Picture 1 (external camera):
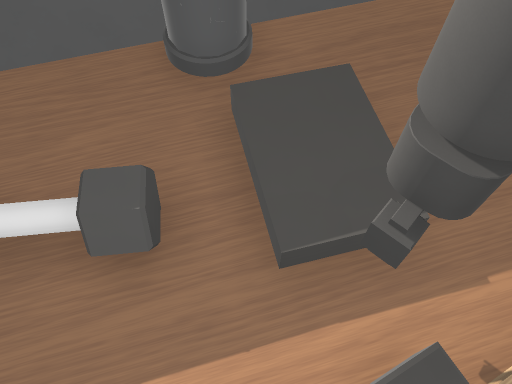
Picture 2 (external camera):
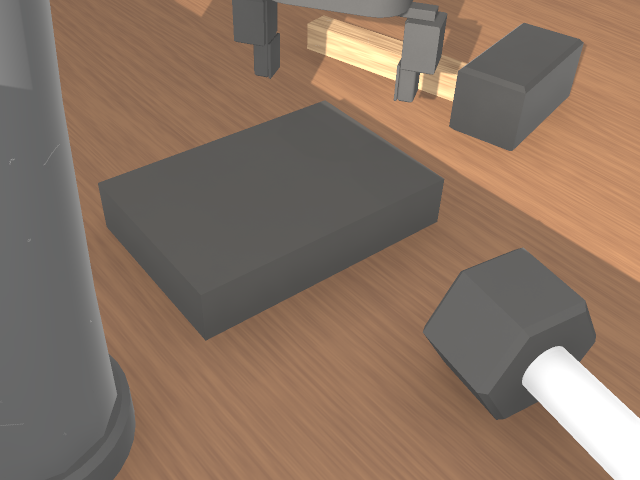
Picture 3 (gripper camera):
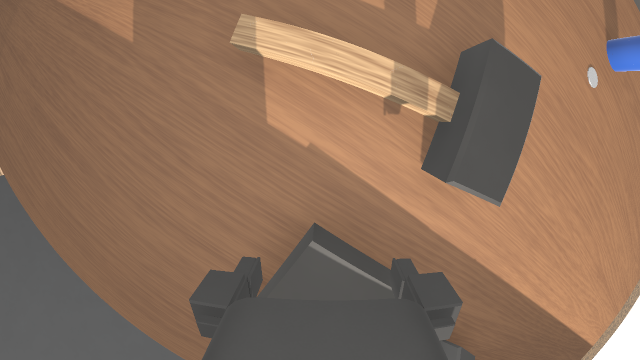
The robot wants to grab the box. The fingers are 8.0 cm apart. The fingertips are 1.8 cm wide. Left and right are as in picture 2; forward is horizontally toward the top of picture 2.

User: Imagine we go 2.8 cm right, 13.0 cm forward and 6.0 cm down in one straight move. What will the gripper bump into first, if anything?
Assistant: The mallet
